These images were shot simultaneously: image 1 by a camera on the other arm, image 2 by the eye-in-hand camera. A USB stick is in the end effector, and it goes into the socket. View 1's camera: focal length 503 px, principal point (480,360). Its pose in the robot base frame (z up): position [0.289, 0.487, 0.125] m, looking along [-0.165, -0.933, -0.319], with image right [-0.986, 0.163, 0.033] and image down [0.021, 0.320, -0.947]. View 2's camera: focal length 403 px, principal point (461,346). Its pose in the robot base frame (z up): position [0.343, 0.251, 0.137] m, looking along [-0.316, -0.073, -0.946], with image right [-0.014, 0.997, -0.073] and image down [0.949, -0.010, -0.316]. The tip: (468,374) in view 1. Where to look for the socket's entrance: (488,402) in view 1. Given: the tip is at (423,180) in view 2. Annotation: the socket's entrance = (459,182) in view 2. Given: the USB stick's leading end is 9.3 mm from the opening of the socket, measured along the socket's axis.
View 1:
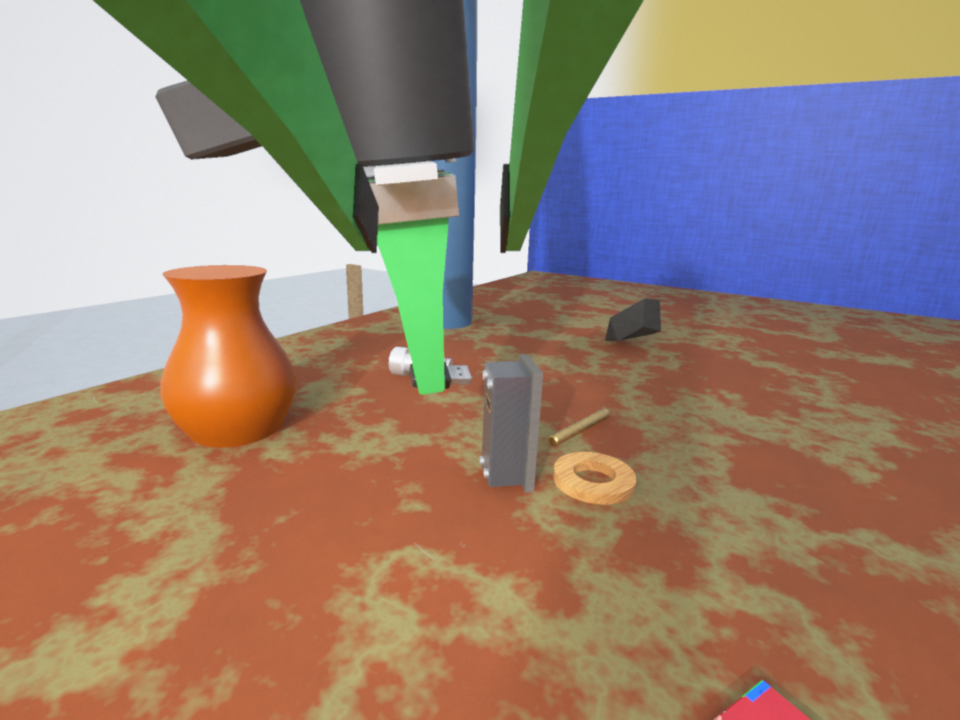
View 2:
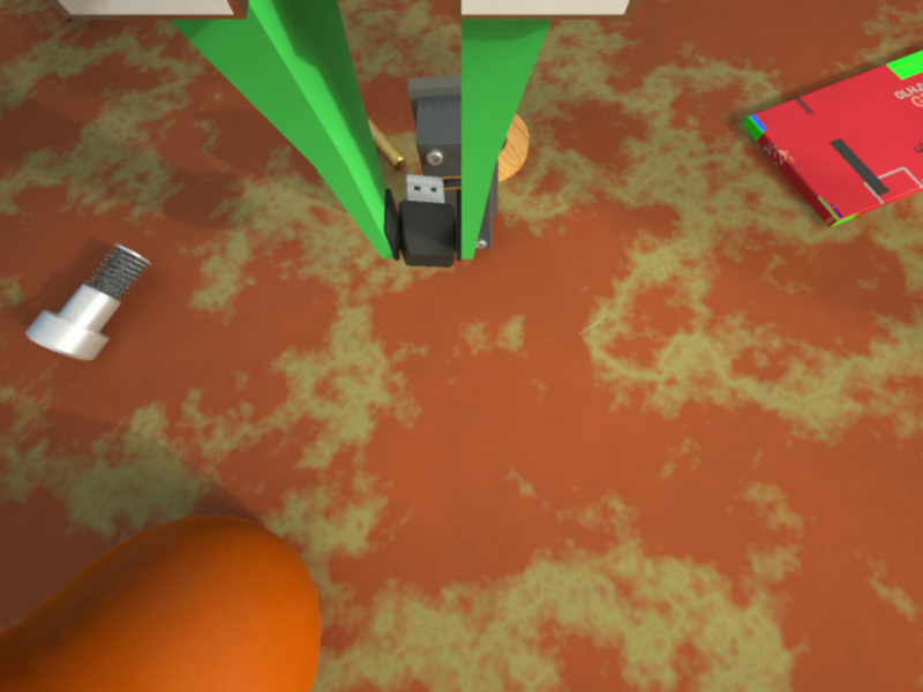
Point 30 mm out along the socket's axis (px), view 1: (432,404)
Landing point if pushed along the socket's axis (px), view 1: (485,374)
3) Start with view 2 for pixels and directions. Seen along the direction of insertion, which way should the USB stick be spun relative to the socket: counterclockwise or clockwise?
It should be spun counterclockwise.
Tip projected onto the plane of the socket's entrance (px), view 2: (424,158)
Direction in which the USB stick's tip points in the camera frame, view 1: [0.96, 0.00, 0.29]
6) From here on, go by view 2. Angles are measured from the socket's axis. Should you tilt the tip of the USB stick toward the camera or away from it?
toward
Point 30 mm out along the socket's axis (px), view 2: (458,254)
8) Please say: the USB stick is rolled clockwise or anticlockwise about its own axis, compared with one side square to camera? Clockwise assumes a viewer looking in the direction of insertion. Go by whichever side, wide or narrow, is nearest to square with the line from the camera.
Clockwise
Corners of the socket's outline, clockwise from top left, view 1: (486,394), (490,403), (490,411), (485,402)
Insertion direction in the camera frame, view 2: [0.01, -0.95, 0.32]
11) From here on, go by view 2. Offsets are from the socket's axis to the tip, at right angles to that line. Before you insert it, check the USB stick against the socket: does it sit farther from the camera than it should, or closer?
Closer
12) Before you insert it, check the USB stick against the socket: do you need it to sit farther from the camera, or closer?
Farther
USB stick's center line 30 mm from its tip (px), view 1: (414,375)
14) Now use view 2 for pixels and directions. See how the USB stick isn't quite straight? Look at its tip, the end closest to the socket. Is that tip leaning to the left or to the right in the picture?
Left
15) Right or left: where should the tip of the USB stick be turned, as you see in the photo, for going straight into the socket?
right
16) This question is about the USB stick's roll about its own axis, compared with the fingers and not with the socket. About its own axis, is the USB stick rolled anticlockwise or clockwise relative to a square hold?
Clockwise
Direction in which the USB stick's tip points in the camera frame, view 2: [-0.10, -0.92, 0.38]
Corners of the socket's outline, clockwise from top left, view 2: (442,178), (476,177), (476,186), (443,187)
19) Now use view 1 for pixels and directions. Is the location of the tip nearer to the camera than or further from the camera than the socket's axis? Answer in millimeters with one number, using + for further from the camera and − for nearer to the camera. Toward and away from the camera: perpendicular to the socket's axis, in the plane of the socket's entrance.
+5.4
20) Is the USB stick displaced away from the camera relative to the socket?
Yes
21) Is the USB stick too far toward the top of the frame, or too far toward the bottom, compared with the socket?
Too far toward the top
